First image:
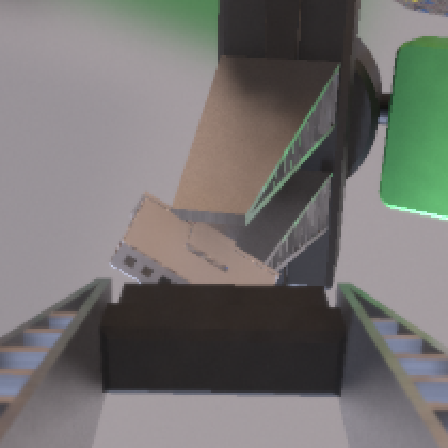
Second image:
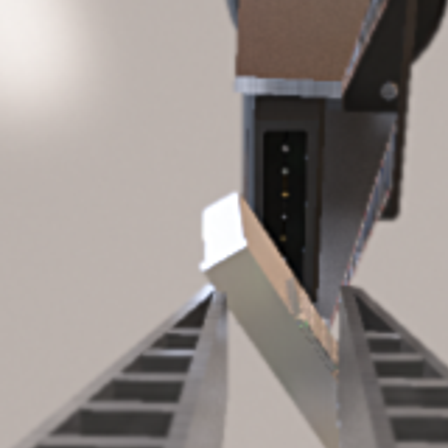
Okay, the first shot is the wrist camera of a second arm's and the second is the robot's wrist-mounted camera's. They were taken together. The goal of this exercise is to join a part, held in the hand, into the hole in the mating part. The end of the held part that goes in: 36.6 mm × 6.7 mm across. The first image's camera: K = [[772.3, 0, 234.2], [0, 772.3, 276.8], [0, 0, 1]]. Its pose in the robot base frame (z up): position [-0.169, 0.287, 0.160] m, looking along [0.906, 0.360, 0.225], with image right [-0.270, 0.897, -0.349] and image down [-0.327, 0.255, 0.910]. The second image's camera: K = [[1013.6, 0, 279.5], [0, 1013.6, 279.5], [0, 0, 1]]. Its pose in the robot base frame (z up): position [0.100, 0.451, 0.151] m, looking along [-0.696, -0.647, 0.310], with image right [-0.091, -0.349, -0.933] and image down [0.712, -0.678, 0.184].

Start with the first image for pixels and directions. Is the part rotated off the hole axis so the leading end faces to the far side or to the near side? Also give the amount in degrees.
6° to the far side
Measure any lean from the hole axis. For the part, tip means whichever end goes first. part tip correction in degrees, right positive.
6
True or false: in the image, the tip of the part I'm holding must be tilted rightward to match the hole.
True
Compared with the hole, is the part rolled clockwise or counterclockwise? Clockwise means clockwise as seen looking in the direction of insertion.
counterclockwise
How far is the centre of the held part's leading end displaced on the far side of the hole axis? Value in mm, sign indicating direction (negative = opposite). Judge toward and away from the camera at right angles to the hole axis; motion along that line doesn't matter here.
1
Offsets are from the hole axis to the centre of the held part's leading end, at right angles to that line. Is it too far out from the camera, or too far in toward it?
Too far out from the camera, 1 mm.
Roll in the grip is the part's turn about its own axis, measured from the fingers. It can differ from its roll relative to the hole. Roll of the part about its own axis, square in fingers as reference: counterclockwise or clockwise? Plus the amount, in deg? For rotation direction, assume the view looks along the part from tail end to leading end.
31° counterclockwise
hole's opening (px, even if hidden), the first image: [223, 307]
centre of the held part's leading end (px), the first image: [189, 296]
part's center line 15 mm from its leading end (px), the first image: [199, 263]
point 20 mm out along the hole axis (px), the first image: [224, 269]
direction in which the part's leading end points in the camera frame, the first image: [-0.11, 0.49, -0.87]
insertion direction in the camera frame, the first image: [0.00, 0.40, -0.91]
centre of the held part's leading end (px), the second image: [278, 287]
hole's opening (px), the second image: [283, 231]
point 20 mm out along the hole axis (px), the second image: [282, 291]
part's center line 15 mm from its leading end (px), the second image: [286, 327]
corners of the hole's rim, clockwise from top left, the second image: [263, 129], [308, 130], [302, 323], [262, 322]
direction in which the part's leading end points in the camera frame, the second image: [-0.08, -0.41, 0.91]
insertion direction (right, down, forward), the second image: [0.01, -0.51, 0.86]
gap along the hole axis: 6 mm
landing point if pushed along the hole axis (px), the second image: [278, 268]
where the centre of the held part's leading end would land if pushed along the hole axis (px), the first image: [188, 310]
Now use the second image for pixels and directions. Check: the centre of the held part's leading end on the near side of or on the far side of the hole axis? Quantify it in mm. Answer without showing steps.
7 mm to the far side
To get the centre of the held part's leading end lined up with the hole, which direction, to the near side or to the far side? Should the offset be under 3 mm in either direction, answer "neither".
near side
